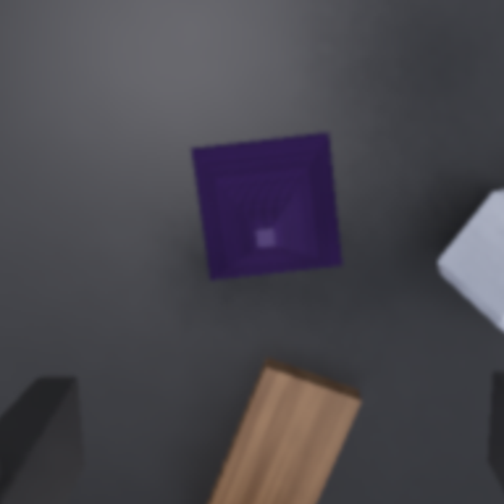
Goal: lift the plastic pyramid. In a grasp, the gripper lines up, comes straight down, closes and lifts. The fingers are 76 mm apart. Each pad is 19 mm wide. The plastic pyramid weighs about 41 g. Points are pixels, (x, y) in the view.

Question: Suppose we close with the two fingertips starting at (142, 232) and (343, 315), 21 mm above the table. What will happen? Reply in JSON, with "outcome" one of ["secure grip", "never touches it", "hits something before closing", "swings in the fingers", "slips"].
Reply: {"outcome": "slips"}
